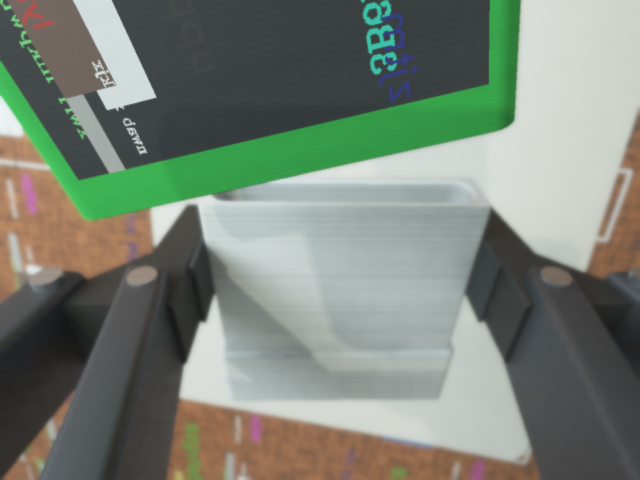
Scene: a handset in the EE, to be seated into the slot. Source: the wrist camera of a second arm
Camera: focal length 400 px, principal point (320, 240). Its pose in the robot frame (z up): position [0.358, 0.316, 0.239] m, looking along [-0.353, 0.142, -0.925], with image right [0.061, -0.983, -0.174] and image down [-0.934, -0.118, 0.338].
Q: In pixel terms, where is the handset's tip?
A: (286, 165)
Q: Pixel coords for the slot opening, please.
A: (344, 190)
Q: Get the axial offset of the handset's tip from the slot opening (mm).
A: 17.7 mm
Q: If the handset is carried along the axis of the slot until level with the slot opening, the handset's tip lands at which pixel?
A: (290, 283)
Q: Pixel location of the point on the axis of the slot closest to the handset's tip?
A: (349, 97)
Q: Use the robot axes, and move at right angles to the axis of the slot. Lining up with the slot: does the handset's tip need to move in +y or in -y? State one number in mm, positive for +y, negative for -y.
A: -3.6
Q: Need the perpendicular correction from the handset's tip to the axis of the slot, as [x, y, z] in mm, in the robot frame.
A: [7.3, -3.6, -27.6]
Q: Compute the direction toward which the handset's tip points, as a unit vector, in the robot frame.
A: [-0.93, -0.24, -0.30]
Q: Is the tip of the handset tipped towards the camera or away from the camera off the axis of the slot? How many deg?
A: away, 1 deg
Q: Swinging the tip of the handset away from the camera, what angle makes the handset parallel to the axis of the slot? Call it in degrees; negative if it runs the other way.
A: -1
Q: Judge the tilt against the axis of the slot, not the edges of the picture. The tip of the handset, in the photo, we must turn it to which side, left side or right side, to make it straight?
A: left
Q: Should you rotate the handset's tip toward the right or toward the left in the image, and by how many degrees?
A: Toward the left, 14°
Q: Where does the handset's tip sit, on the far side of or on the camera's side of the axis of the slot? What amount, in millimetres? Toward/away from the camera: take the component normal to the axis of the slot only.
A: camera's side, 27.6 mm
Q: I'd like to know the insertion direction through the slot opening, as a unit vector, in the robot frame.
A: [-0.97, 0.00, -0.26]
